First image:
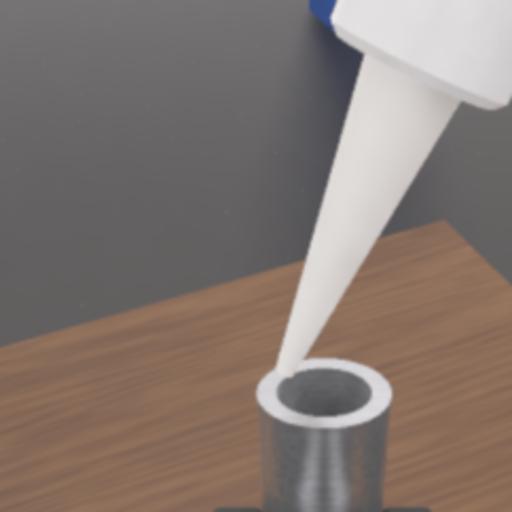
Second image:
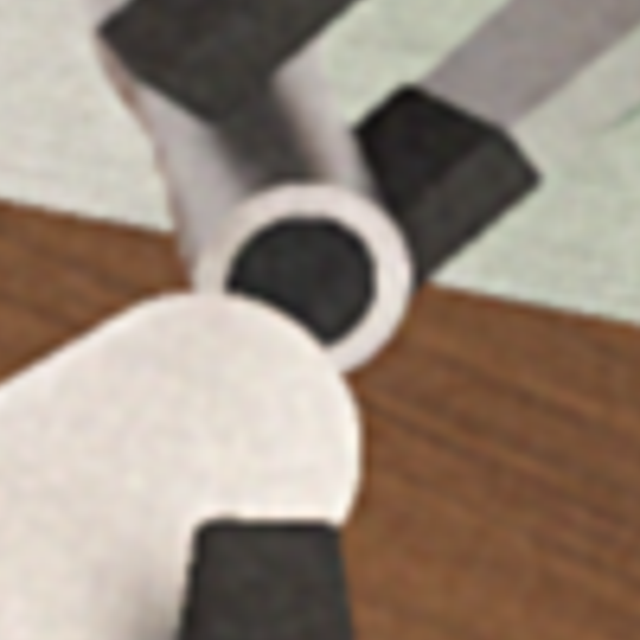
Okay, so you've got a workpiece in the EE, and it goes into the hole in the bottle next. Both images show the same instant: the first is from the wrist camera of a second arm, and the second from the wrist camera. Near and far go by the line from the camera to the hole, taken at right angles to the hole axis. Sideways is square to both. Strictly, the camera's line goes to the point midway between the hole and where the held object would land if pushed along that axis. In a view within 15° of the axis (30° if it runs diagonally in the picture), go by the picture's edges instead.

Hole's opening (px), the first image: (324, 391)
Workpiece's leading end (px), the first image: (284, 372)
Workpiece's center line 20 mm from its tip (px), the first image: (354, 212)
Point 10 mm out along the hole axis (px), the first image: (325, 311)
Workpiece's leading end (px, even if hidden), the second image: (303, 359)
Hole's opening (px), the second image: (301, 285)
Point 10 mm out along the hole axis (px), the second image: (321, 339)
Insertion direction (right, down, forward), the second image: [0.04, -0.45, 0.89]
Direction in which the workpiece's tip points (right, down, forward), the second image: [0.35, -0.20, 0.91]
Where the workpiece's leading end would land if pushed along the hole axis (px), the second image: (302, 355)
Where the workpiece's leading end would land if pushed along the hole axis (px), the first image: (284, 377)

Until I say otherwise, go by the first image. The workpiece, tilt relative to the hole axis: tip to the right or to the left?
Left

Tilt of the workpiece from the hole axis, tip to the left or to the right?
Left

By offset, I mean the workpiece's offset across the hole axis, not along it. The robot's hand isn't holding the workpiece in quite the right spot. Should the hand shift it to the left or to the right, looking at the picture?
It should shift it to the right.

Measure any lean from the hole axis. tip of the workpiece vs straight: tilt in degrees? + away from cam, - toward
-6°

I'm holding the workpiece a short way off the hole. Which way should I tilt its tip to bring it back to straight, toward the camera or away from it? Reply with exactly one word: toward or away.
away

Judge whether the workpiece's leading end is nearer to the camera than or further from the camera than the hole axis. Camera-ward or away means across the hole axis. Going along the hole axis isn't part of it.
Further

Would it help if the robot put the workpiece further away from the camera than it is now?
No
